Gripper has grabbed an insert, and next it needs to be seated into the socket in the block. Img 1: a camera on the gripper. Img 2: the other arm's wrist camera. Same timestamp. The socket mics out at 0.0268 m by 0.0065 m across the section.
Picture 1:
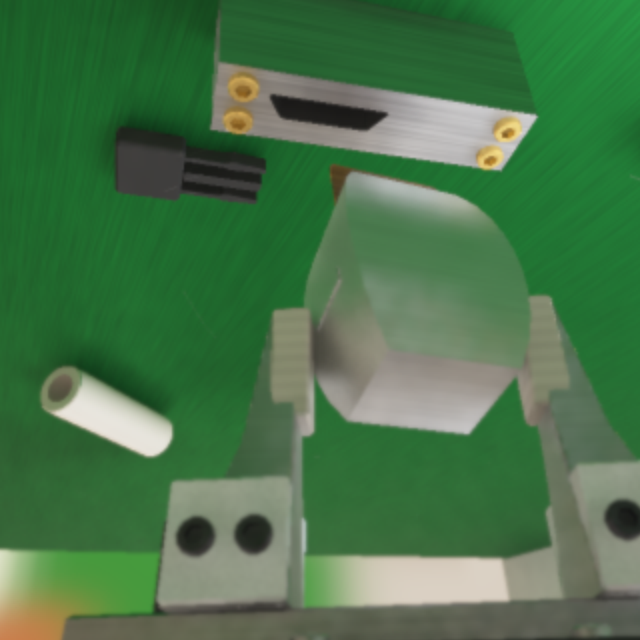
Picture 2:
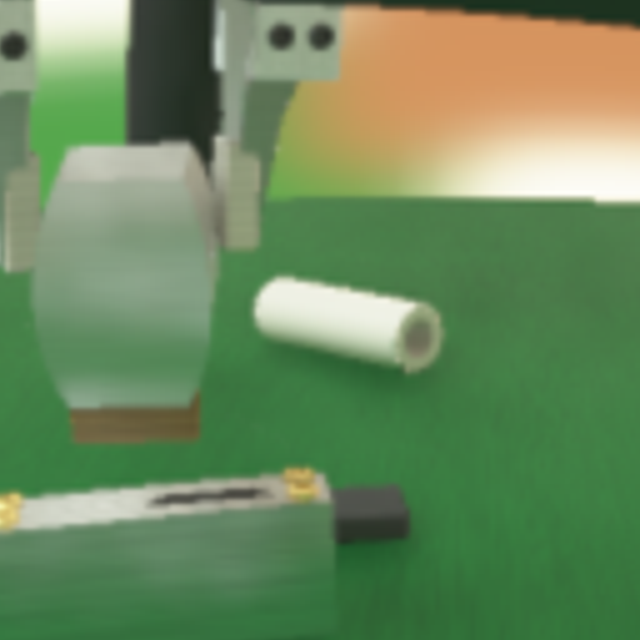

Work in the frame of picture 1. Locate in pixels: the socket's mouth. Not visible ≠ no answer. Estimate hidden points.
[327, 114]
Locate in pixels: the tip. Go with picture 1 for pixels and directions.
[380, 186]
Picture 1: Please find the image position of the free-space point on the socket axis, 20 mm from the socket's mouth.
[332, 183]
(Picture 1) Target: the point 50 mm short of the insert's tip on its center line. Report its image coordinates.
[421, 353]
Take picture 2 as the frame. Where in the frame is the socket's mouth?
[207, 496]
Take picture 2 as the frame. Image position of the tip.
[137, 435]
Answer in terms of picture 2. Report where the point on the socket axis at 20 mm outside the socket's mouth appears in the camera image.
[201, 401]
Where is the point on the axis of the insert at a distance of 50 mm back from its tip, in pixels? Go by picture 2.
[125, 207]
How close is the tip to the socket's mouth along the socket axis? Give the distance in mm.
12 mm
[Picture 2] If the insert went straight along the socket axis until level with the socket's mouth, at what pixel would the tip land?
[142, 490]
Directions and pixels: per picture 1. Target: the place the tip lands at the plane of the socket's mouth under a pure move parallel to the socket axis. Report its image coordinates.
[375, 147]
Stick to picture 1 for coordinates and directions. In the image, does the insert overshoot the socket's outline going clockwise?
Yes.
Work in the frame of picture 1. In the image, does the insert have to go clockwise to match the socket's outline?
No.
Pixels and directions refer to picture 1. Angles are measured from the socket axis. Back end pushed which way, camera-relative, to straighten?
Away from the camera.
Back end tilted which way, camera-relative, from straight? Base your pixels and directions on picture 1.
Toward the camera.
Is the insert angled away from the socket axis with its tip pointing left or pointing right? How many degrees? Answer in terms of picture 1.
Left, 4°
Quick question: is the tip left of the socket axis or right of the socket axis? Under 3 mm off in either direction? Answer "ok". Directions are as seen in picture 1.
Right
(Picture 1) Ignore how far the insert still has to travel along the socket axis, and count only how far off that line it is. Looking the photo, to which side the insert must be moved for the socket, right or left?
Left
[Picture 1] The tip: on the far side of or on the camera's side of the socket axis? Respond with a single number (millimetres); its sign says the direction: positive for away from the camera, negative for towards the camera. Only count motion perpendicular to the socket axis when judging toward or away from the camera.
12
